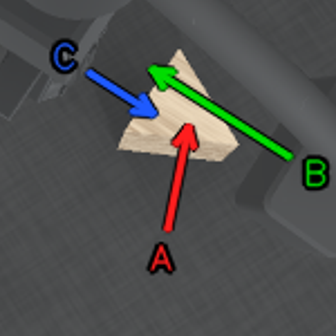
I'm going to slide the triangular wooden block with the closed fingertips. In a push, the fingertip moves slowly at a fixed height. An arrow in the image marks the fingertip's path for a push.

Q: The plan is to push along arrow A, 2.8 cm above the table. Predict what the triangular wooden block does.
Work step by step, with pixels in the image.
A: The push goes from [167, 228] to [188, 127].
In the image, it goes mostly up.
The center of mass is at [174, 118].
The push's line passes right of the center of mass.
Pushing up, right of the center of mass, turns it counterclockwise.
Answer: It slides, and turns counterclockwise by about 30° (seen from above).
